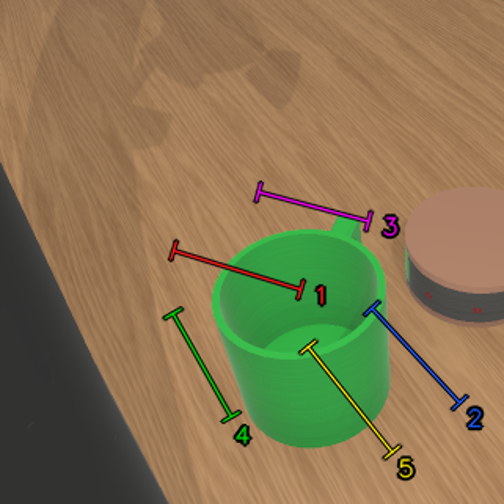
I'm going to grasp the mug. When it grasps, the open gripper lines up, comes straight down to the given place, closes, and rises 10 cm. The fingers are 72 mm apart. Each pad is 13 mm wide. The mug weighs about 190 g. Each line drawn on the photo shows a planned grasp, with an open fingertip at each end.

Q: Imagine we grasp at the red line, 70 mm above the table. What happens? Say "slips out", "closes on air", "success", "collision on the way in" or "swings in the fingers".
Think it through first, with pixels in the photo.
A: Open fingertips: (173, 250) and (300, 289)
Way in: clear.
The fingers overlap it by 6 mm from their tips.
Width at the pads: 4 mm
Once gripped, the pads press on it head-on.
Weight: about 190 g
Center of mass: (314, 337), 37 mm horizontally from the middle of where it's gripped
The pads can hold that.
Answer: success
